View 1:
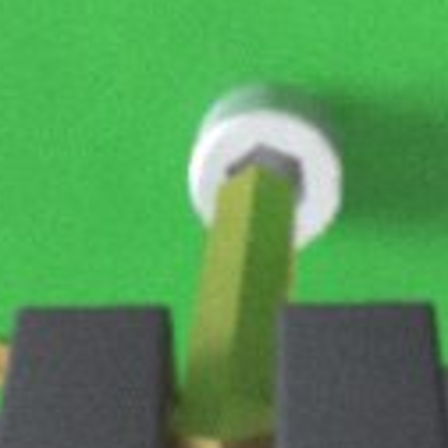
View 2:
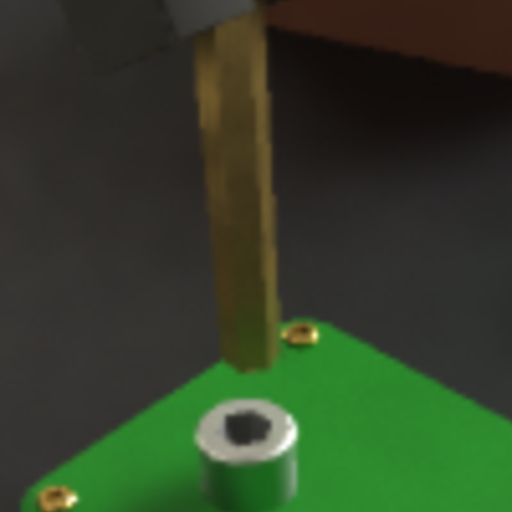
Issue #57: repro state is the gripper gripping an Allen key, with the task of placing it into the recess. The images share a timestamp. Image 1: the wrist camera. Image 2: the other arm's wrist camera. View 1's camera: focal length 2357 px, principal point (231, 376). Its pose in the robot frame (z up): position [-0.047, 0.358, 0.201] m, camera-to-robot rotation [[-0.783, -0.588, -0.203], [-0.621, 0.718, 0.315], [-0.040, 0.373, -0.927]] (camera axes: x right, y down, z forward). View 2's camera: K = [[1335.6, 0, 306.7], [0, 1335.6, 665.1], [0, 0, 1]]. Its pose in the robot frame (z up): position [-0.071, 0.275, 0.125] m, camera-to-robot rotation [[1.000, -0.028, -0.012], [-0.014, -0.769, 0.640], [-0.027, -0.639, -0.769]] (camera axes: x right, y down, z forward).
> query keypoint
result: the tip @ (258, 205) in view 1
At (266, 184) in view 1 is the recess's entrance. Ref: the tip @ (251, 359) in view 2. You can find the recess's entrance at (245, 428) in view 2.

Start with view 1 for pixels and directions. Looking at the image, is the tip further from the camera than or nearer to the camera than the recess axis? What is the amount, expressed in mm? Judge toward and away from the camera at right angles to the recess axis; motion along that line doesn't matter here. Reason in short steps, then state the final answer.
View 1: tip at (258, 205), recess at (266, 184)
View 2: tip at (251, 359), recess at (245, 428)
Let g be the gap along the axis, d the offset away from view 1's camera, and s the offset to the right in view 1
s ≈ -0.5 mm
In view 1 it looks 1.6 mm out along the axis: 0.3 g + 0.95 d = 1.6
In view 2 it looks 8.1 mm out along the axis: 0.77 g + 0.56 d - 0.32 s = 8.1
Solving: g = 11.8 mm, d = -2.0 mm
=> 2.0 mm nearer
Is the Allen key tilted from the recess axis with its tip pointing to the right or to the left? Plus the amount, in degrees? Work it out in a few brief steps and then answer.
Tip at (258, 205)
30 mm back along its center line: (240, 348)
If it were straight, that would be at (245, 343)
The difference has a component of 4.4 px to the left
At about 15.12 px/mm, that's 4.4 / 15.12 = 0.3 mm
Its rear end leans asin(0.3 / 30) = 1° that way, so its tip points to the right
=> 1 degree right
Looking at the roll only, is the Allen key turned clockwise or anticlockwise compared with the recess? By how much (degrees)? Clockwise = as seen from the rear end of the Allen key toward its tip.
6 degrees clockwise
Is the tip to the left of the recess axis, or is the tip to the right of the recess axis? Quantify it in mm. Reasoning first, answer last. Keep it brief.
Tip at (258, 205), recess at (266, 184)
Gap along the axis ≈ 11.7 mm
Pushed straight in, it lands at (262, 161)
Its miss has a component of 6.0 px to the left
Scale that way ≈ 12.1 px/mm
Offset = 6.0 / 12.1 = 0.5 mm
=> 0.5 mm left
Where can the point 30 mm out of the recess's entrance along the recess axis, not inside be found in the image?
(255, 310)
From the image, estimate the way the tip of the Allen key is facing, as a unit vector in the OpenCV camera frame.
[0.05, -0.38, 0.92]
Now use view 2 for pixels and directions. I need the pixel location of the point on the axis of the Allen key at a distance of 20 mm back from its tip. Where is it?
(240, 206)
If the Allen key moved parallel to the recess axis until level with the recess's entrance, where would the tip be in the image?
(256, 434)
